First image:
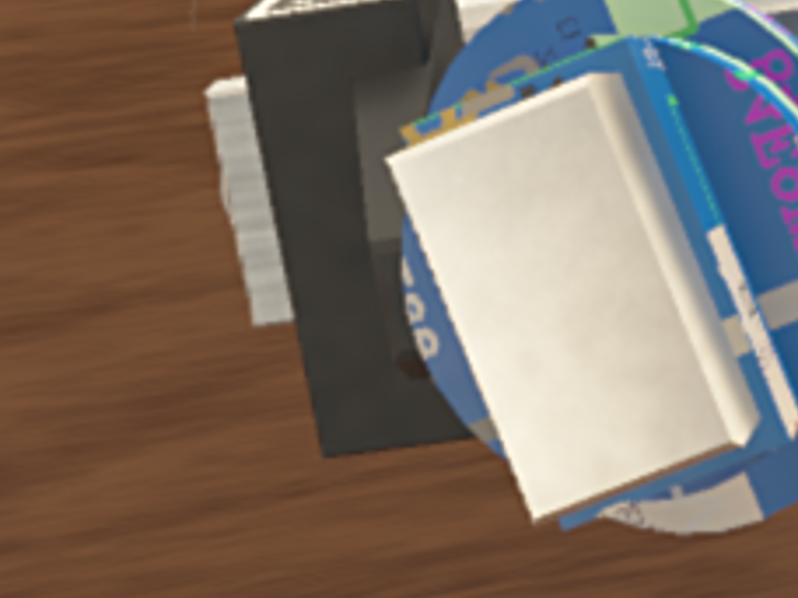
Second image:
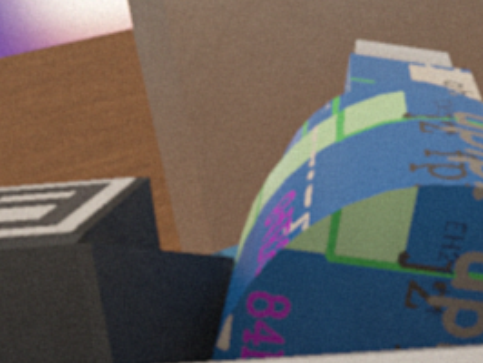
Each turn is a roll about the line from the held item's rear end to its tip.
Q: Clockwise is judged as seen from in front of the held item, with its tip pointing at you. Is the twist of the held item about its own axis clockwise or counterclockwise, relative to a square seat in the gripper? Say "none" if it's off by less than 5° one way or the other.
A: counterclockwise

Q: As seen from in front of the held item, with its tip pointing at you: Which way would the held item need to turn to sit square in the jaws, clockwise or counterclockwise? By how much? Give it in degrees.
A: clockwise, 14°

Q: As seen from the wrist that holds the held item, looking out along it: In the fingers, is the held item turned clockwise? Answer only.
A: yes

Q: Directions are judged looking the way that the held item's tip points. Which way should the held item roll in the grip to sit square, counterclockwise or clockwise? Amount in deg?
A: counterclockwise, 14°
